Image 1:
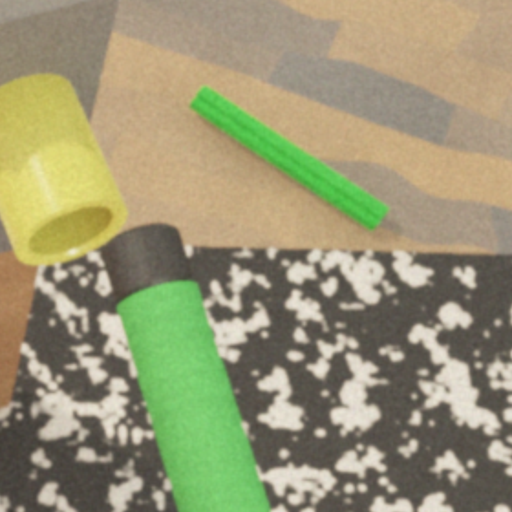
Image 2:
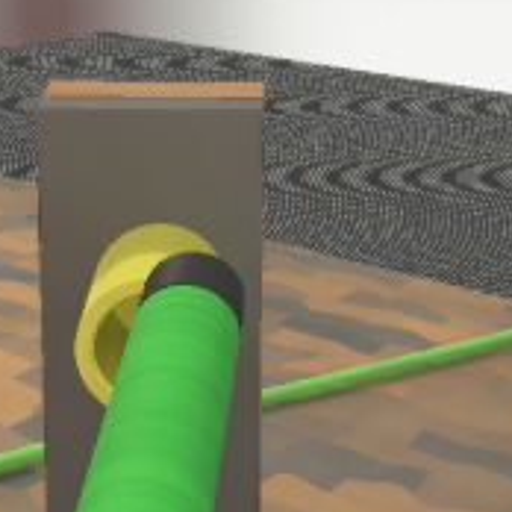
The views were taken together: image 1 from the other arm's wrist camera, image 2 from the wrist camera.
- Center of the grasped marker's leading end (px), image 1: [138, 237]
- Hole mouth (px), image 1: [71, 233]
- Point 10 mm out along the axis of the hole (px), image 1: [93, 283]
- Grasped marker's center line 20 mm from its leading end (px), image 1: [174, 353]
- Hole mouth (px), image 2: [149, 350]
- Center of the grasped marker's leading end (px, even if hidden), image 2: [194, 294]
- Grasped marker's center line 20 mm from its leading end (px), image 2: [177, 373]
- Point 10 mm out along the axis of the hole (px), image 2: [144, 378]
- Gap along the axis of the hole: 0.9 cm
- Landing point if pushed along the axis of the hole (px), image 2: [197, 271]
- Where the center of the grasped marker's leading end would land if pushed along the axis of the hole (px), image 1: [116, 189]
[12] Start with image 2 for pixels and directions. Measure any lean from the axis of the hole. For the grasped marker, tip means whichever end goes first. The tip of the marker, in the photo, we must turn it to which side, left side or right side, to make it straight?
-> left
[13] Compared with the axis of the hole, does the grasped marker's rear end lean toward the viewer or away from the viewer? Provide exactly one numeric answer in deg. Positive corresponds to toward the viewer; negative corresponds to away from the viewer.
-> -8
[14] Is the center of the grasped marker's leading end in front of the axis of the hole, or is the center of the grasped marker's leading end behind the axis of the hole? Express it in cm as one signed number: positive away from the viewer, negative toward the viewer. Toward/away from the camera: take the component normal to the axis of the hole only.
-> -1.2
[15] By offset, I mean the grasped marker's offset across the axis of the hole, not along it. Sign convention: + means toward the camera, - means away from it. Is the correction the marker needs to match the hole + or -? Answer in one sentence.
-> The correction is -.
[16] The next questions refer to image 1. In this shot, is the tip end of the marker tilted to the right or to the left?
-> It's tilted to the right.
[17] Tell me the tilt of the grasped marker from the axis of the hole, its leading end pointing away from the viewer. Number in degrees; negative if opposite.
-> -6
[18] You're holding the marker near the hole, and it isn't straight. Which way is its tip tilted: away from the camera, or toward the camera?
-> toward
